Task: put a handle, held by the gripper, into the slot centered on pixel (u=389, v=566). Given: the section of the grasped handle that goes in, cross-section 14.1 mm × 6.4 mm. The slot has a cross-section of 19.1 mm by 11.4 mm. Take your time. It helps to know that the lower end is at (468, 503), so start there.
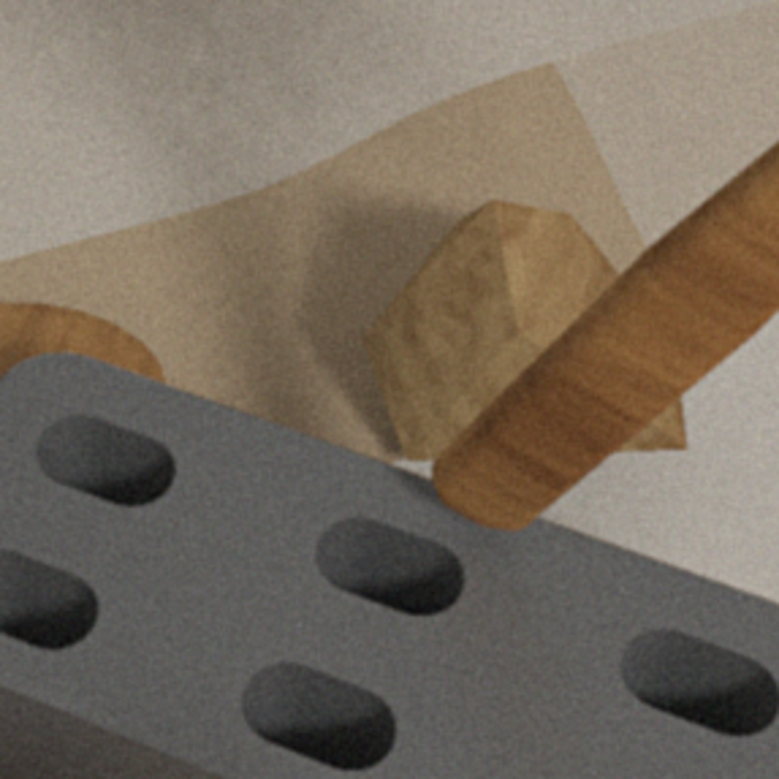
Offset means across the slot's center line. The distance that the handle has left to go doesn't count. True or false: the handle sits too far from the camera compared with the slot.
True

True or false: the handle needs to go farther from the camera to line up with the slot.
False

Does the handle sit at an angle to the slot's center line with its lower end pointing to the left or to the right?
Left

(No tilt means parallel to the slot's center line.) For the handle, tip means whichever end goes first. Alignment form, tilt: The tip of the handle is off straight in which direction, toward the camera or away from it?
The tip is off straight by 5° away from the camera.

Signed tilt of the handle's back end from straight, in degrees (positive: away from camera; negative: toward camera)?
-5°
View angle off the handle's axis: 35°
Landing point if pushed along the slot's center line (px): (465, 518)
